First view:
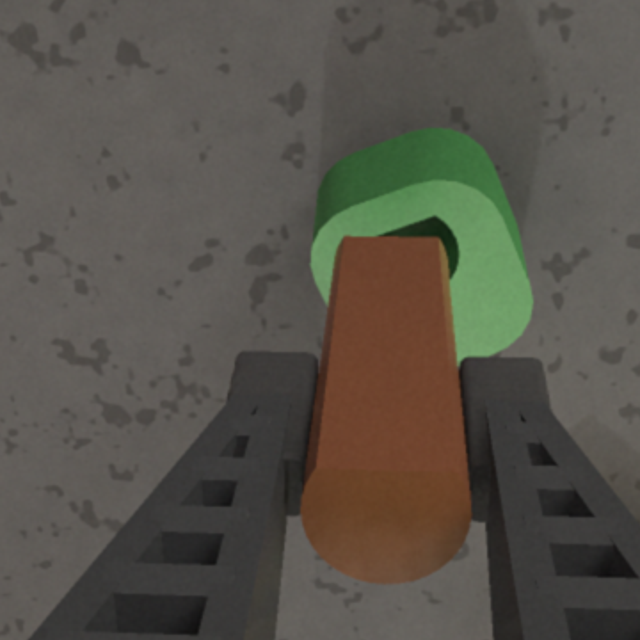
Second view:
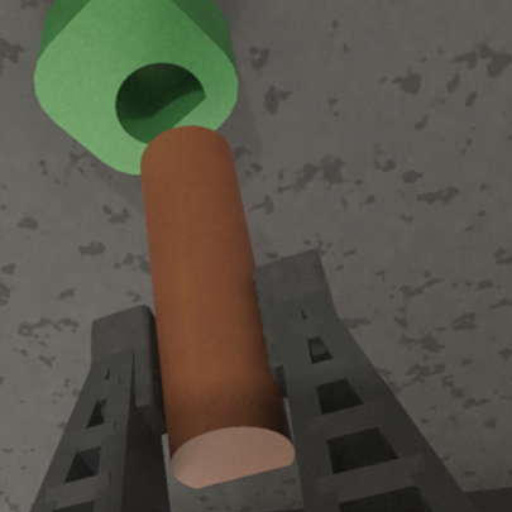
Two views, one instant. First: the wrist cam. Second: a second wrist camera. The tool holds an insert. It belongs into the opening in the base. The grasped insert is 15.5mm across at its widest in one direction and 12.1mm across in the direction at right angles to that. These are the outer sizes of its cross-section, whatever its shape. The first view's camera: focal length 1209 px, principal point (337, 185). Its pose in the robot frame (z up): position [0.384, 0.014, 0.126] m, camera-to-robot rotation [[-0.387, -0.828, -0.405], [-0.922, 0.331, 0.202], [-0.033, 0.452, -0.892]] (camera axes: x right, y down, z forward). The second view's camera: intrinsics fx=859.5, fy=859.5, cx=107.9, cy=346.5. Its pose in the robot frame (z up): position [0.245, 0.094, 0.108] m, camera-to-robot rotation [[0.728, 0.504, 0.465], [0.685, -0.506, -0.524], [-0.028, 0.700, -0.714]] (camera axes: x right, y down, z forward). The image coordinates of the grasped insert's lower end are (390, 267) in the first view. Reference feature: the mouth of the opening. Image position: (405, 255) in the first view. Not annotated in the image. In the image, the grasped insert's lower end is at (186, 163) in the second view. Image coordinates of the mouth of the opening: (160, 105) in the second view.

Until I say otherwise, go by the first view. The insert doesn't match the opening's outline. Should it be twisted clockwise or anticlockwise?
anticlockwise
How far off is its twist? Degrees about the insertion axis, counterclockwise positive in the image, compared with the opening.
-22
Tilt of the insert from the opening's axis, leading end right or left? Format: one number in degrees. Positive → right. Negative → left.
1
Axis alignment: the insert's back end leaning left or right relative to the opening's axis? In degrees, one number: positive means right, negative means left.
-1
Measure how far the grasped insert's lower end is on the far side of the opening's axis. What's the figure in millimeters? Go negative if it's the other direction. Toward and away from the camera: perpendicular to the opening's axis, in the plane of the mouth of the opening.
-5.3
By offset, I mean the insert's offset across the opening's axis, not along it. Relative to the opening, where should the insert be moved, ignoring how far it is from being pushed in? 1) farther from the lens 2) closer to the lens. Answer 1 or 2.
1
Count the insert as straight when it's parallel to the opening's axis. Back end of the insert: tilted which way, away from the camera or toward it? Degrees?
Toward the camera, 8°
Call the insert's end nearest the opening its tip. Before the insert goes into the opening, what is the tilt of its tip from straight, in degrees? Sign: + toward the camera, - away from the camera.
-8°
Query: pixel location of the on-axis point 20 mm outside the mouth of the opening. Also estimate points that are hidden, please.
(407, 331)
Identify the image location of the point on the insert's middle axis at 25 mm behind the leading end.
(389, 350)
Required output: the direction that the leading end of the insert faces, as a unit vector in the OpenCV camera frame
[0.05, -0.32, 0.94]
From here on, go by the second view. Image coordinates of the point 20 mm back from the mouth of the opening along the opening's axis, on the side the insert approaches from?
(162, 169)
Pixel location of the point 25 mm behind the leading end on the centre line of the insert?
(203, 272)
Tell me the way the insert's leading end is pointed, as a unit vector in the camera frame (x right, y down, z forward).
[-0.04, -0.78, 0.62]
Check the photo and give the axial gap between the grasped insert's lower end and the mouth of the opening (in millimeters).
12.2 mm
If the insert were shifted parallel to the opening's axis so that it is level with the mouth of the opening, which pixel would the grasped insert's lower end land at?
(183, 125)
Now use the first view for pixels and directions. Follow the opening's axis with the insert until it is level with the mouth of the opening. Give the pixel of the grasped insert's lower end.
(390, 223)
